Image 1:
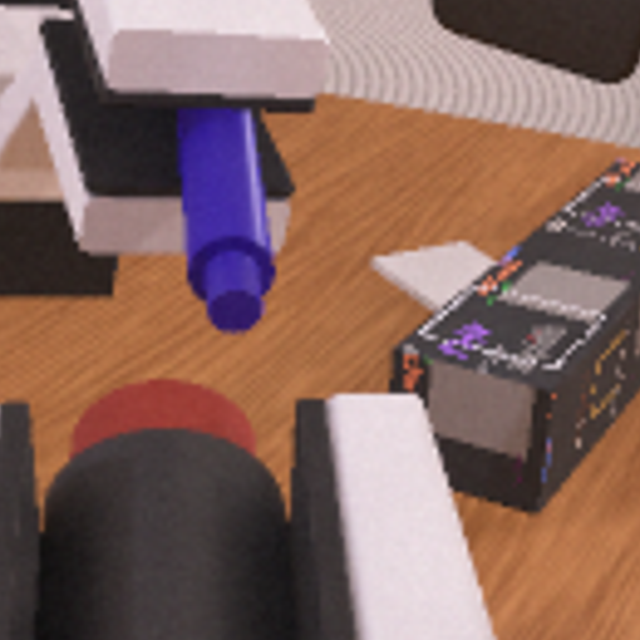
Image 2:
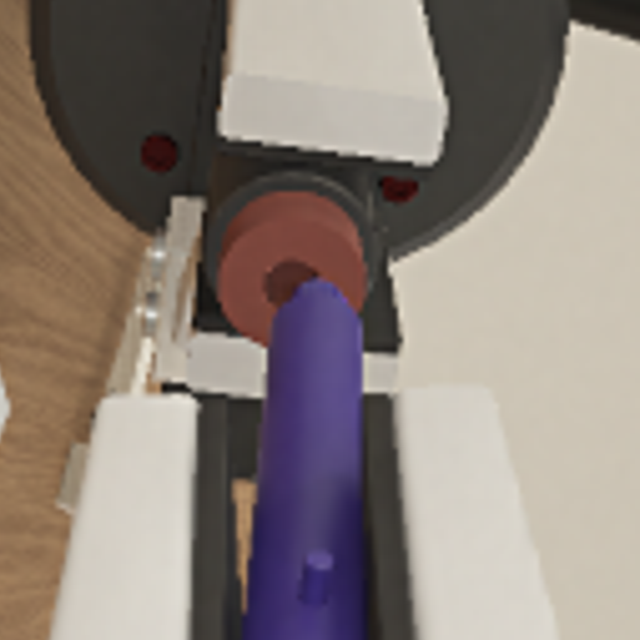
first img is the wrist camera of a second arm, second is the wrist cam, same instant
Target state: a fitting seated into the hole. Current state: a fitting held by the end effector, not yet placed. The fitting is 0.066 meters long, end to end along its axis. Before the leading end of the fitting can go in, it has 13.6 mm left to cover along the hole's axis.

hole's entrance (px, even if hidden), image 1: x=163, y=451
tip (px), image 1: x=235, y=311
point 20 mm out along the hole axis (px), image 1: x=161, y=270
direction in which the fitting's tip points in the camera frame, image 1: [0.04, 0.56, -0.83]
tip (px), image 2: x=317, y=303
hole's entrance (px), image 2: x=292, y=286
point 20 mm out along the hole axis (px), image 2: x=295, y=408
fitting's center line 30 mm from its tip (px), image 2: x=307, y=541
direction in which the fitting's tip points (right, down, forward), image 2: [0.01, -0.43, 0.90]
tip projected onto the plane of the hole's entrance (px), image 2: x=312, y=229
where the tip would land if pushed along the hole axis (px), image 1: x=244, y=439
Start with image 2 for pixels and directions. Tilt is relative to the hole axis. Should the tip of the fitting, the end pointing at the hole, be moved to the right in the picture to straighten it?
No
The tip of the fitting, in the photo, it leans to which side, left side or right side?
right
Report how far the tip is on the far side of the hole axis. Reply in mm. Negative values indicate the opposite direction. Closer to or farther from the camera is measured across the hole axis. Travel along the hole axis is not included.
-5
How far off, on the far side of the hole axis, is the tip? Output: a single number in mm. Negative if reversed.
-5
